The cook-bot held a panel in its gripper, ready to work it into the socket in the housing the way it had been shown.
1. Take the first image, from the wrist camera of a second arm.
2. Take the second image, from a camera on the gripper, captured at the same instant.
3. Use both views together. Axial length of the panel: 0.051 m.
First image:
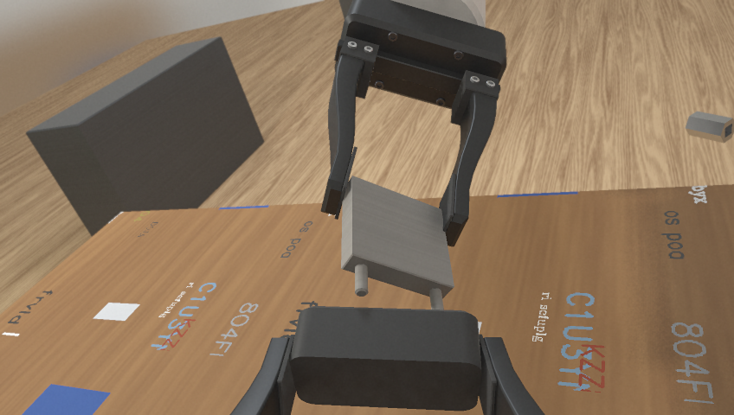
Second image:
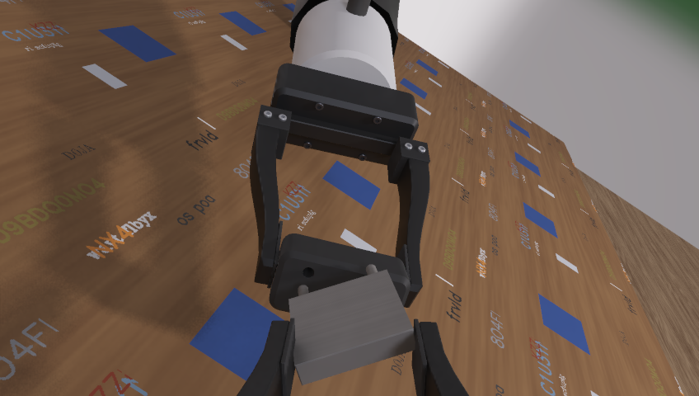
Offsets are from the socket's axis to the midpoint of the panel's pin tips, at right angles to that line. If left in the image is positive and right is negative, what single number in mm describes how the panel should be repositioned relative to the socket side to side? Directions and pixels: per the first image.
+2.7 mm
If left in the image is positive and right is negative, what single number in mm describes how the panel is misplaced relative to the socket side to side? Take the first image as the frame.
-2.7 mm
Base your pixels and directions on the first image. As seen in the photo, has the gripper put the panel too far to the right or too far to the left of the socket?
It has put it too far to the right.
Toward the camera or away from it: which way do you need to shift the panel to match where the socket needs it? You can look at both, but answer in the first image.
Away
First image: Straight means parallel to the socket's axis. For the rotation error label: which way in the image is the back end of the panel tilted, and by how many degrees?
Left, 6°
